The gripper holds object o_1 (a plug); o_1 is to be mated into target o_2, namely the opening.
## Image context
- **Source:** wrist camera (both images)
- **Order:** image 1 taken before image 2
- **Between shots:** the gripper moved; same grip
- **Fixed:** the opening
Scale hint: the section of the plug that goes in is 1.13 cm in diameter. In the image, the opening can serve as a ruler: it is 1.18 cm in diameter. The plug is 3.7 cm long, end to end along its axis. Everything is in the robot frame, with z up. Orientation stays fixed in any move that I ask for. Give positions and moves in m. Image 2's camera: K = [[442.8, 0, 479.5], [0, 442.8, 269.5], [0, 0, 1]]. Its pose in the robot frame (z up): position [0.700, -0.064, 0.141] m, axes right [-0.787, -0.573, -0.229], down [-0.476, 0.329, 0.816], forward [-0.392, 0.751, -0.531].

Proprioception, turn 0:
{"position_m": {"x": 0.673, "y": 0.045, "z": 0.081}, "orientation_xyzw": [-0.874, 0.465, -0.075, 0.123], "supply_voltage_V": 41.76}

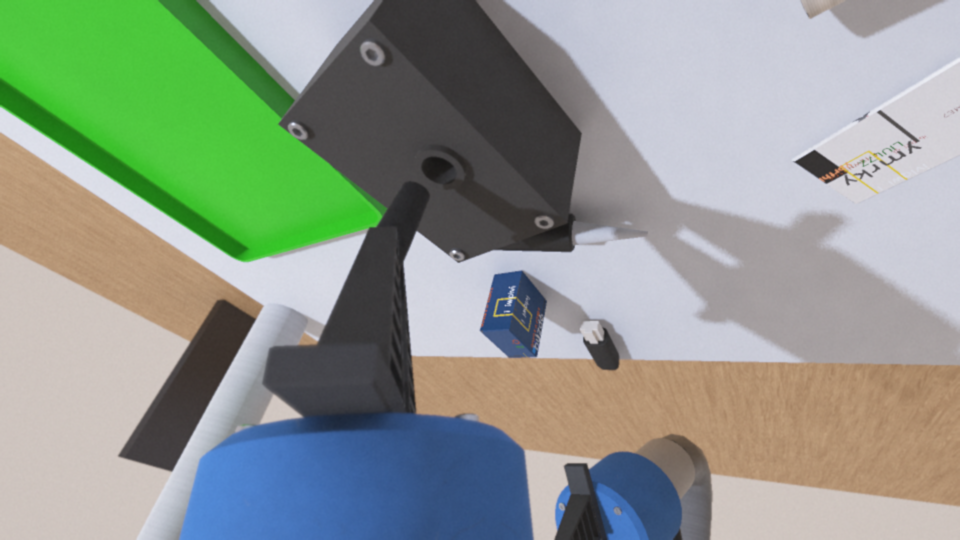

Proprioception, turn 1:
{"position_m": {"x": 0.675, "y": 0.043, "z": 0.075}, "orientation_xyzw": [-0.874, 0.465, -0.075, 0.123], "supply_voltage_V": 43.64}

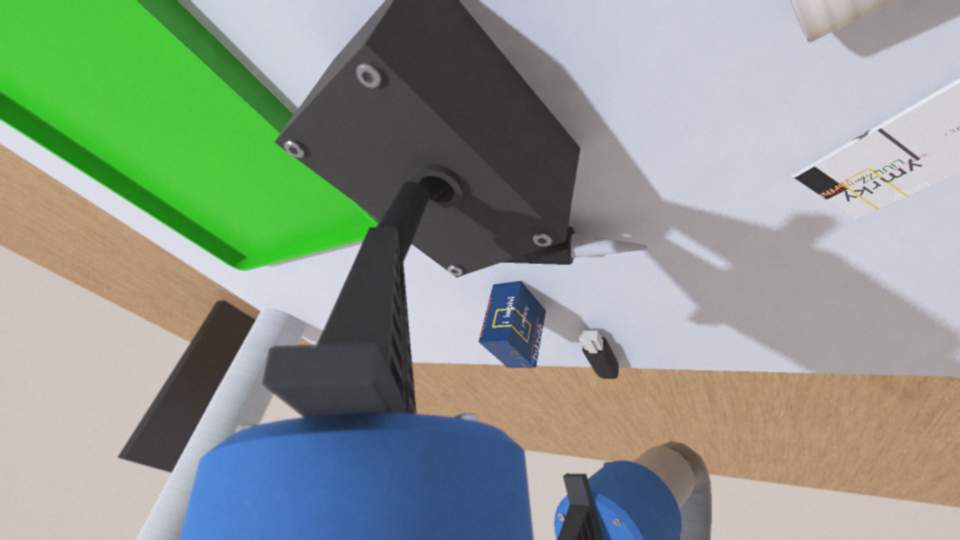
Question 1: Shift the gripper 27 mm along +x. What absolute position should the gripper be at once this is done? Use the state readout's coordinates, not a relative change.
{"x": 0.702, "y": 0.043, "z": 0.075}

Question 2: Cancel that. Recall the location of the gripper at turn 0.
{"x": 0.673, "y": 0.045, "z": 0.081}
